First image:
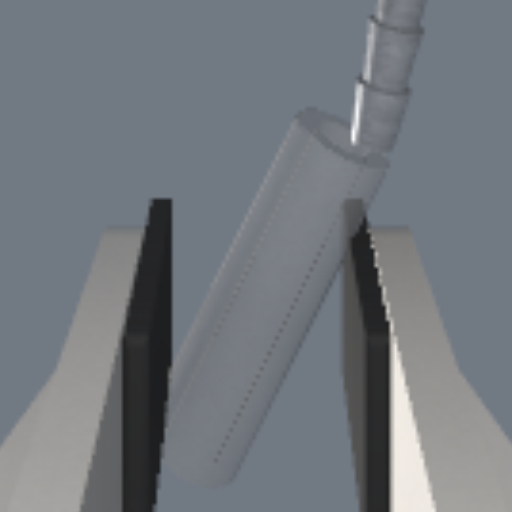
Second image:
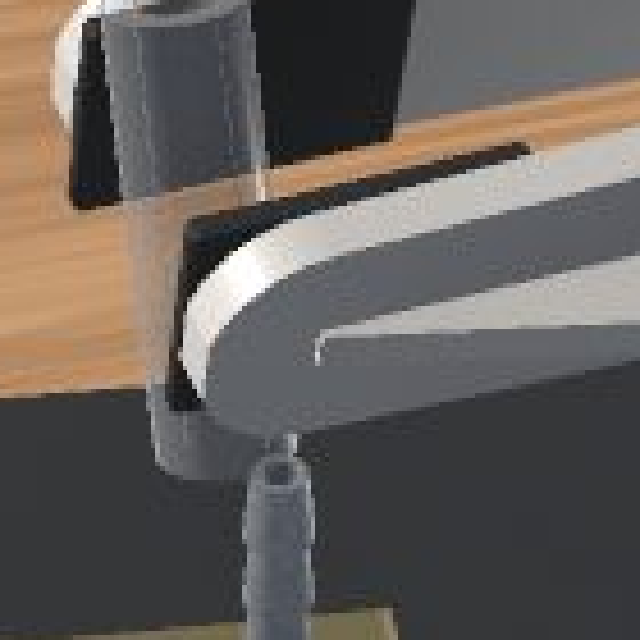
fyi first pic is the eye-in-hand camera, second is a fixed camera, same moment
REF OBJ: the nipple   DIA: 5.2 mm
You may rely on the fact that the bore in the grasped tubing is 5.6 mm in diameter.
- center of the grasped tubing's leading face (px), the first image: (343, 138)
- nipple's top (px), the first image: (372, 142)
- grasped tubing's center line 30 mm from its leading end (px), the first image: (209, 409)
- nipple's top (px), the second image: (280, 472)
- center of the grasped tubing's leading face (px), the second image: (227, 450)
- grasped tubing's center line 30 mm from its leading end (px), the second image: (180, 54)
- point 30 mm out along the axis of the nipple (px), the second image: (284, 124)
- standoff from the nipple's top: 1.3 mm
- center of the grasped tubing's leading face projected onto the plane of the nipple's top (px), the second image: (227, 464)
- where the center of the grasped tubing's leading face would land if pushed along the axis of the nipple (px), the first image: (346, 124)

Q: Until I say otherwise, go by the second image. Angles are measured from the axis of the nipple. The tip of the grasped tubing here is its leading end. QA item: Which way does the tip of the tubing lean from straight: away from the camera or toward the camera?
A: The tip leans 13° toward the camera.

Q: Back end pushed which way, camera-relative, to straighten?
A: Toward the camera.

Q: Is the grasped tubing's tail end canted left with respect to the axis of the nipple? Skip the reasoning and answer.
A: yes

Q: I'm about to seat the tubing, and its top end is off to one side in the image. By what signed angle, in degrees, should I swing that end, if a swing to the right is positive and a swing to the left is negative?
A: 6°

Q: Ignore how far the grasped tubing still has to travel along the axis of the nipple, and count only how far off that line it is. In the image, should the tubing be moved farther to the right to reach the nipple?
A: Yes

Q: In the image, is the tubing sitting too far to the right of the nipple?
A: No

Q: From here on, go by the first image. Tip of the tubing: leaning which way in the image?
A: Right

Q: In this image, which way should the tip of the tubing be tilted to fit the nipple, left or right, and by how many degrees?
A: Left, 14 degrees

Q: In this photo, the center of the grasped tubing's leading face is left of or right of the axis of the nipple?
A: left

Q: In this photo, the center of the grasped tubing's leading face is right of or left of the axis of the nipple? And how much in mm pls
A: left, 2.7 mm
